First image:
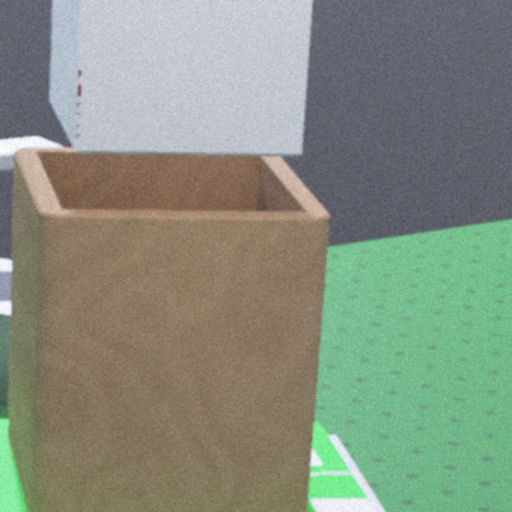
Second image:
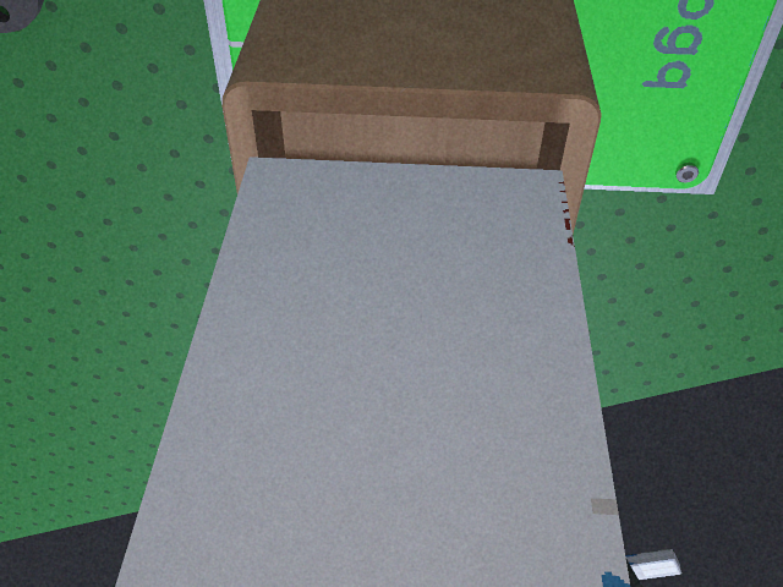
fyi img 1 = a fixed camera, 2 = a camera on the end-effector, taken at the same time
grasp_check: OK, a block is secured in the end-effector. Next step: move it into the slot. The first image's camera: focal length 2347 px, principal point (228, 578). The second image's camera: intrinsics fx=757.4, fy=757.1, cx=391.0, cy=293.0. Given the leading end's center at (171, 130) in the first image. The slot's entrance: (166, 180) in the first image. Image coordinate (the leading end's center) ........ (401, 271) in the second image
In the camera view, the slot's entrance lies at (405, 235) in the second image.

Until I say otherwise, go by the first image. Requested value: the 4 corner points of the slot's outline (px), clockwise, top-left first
(35, 151), (259, 154), (306, 211), (61, 209)
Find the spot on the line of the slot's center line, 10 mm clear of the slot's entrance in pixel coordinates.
(169, 122)
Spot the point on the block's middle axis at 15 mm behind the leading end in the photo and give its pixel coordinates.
(175, 41)
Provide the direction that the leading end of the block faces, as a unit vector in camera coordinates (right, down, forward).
[-0.06, 0.92, 0.39]
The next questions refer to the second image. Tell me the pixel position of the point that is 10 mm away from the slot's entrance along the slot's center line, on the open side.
(402, 283)
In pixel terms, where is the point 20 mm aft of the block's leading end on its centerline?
(393, 388)
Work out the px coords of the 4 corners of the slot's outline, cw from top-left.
(251, 110), (570, 123), (525, 333), (281, 321)
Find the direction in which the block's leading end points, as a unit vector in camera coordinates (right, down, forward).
[0.06, -0.72, 0.69]
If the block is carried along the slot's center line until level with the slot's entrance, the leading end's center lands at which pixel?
(404, 228)
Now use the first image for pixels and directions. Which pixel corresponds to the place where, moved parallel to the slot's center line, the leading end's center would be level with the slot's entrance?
(168, 182)
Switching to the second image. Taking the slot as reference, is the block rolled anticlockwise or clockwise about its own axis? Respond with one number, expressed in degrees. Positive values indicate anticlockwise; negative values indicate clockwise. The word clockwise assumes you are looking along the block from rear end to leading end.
0
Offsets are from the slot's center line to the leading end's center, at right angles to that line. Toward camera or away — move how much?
1.4 mm away from the camera.
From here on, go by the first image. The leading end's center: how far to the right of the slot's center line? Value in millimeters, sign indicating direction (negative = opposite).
0.4
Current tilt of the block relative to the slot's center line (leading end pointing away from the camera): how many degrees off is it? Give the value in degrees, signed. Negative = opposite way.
0
